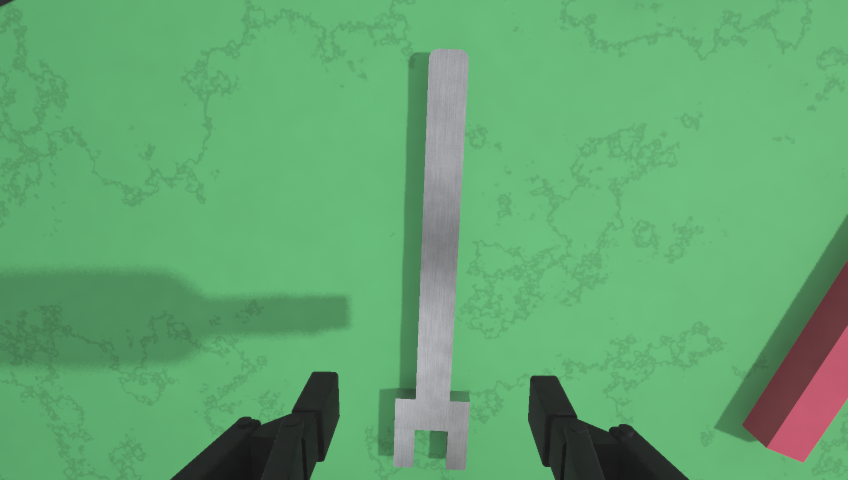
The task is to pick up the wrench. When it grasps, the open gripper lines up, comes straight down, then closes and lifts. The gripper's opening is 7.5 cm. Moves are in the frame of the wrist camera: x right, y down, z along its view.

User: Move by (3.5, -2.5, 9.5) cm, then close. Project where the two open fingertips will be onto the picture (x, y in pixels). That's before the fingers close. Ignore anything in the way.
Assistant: (426, 300) and (550, 301)

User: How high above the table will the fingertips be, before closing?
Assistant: 0.8 cm

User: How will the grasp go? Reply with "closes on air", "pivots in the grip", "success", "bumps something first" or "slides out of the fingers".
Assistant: bumps something first
